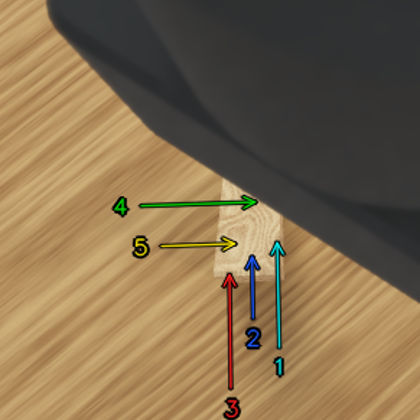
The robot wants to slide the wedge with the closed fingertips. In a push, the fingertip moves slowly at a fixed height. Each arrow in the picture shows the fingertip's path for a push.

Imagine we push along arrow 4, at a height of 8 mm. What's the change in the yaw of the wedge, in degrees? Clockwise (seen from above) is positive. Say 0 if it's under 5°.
48
